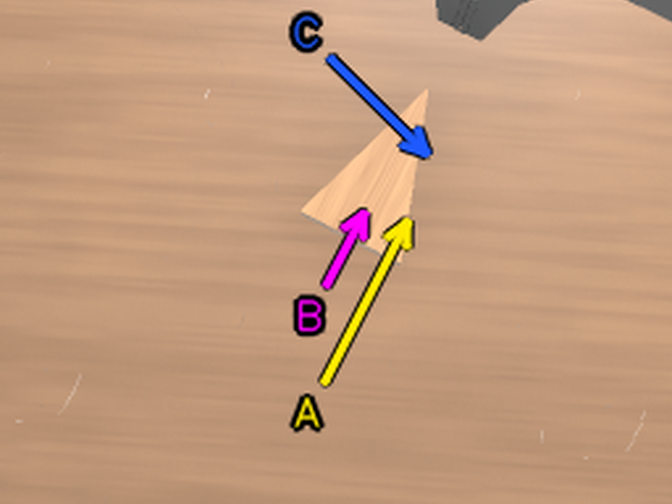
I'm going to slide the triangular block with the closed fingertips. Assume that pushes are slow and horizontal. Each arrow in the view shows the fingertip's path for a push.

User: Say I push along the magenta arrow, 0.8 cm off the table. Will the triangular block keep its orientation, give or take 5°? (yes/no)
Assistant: yes
